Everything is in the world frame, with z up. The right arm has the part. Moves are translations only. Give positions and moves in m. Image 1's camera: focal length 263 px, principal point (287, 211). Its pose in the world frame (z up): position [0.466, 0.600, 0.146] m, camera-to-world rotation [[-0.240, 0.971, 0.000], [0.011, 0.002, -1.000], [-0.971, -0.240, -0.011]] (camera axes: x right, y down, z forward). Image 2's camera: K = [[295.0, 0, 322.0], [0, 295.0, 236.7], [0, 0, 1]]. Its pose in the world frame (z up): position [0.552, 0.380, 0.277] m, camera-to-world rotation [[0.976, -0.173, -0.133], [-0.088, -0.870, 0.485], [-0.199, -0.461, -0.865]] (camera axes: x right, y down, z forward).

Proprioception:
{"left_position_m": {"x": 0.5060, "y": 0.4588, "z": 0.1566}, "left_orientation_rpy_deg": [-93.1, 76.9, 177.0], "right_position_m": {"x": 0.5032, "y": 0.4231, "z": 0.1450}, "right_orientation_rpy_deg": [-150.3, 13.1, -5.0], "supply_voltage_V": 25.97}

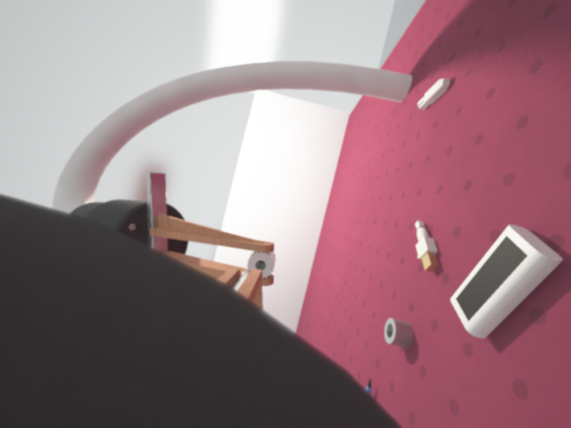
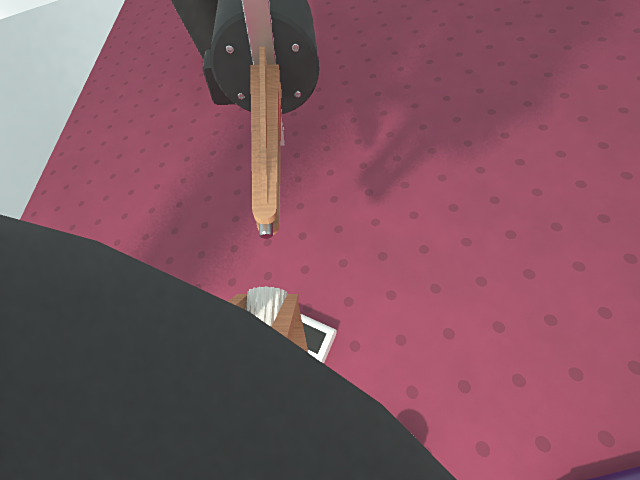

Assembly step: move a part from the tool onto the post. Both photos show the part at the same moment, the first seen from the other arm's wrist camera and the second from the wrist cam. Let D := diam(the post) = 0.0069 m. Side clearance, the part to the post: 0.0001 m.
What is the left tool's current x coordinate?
0.5060

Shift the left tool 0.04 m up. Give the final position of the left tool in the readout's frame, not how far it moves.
{"x": 0.5060, "y": 0.4588, "z": 0.1966}
